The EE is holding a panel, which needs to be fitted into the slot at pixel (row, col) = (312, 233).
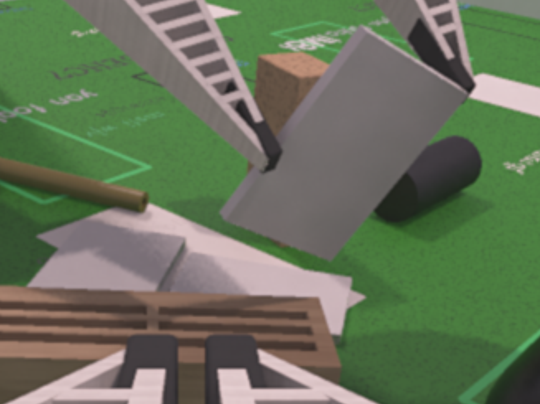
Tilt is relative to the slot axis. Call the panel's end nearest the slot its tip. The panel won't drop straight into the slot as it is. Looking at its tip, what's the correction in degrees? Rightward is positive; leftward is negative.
+30.2°
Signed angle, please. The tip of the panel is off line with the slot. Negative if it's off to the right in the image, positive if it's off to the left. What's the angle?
30.2°
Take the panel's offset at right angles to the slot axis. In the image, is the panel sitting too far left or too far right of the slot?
Right
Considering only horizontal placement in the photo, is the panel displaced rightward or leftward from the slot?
It's displaced rightward.
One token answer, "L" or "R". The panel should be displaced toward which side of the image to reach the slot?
L
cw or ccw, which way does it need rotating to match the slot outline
cw
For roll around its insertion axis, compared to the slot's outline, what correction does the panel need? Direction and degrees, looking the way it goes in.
Clockwise 23.0°
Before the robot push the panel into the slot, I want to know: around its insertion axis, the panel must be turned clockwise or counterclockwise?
Clockwise
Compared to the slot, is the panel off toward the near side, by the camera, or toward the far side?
Toward the far side, 2 mm.
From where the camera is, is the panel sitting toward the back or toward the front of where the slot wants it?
back
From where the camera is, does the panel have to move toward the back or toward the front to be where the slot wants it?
front
